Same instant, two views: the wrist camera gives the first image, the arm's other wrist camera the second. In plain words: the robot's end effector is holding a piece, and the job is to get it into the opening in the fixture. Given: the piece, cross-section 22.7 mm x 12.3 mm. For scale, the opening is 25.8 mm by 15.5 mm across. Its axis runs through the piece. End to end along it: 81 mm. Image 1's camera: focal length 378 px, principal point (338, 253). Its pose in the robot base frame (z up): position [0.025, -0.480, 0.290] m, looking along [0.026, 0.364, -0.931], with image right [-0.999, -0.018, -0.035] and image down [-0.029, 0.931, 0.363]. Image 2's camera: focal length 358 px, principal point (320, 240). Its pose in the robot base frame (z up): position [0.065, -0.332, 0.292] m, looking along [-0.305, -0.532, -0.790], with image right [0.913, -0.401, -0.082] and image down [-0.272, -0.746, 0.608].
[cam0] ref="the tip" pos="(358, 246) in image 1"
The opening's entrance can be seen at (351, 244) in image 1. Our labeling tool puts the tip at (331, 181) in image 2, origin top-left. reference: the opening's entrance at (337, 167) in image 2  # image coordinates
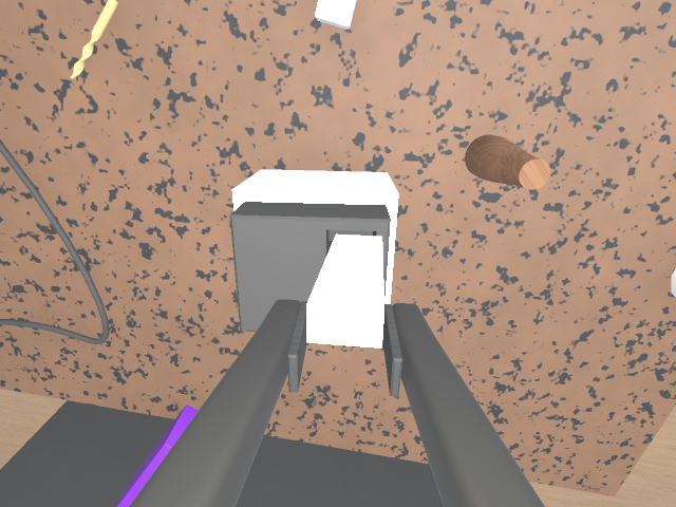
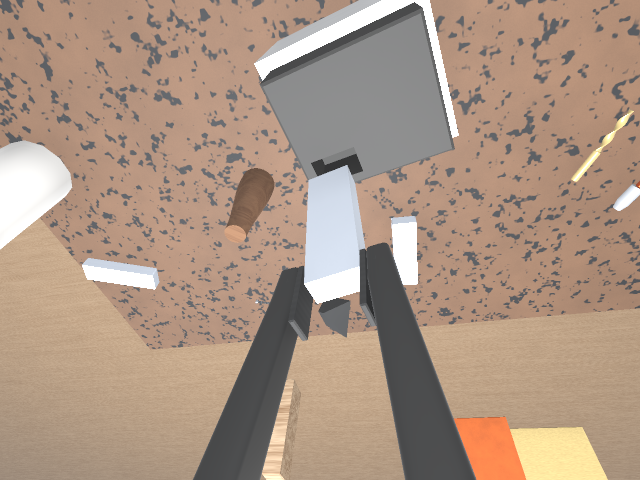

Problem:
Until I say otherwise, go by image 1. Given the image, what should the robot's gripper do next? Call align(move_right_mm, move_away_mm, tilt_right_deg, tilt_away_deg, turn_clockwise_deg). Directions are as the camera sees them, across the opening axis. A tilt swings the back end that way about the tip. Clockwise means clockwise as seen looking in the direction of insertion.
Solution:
align(-3.8, 2.4, 4, 3, 0)
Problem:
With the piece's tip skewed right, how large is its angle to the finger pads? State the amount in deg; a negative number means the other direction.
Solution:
4
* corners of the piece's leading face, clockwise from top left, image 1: (337, 235), (380, 237), (379, 258), (337, 255)
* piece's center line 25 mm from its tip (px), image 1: (355, 263)
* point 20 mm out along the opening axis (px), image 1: (350, 259)
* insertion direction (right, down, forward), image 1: [0.03, -0.36, 0.93]
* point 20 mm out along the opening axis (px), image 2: (335, 184)
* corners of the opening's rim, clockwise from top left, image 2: (310, 162), (353, 146), (363, 171), (321, 185)
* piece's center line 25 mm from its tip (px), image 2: (333, 205)
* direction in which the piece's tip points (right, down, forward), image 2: [0.00, -0.63, 0.78]
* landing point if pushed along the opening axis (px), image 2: (332, 173)
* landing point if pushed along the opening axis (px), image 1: (358, 240)
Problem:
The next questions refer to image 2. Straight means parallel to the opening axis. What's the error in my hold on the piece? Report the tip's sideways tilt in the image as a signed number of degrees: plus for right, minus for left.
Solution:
-5°
